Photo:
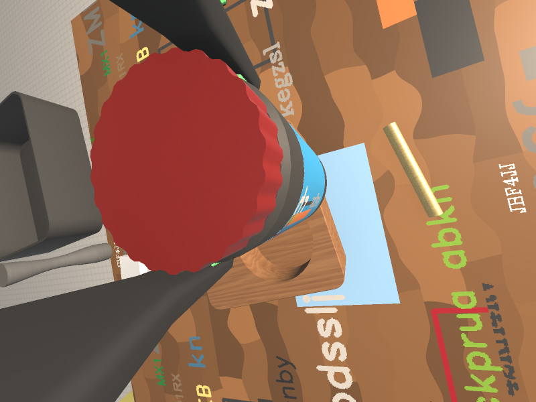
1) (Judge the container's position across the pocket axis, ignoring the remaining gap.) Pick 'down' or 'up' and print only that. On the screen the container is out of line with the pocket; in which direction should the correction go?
down
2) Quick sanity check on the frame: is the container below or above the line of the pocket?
Above
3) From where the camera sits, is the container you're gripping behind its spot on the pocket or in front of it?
In front
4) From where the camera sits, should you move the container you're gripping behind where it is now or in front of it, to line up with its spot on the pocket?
Behind
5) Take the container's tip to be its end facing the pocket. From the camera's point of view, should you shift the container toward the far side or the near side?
The far side
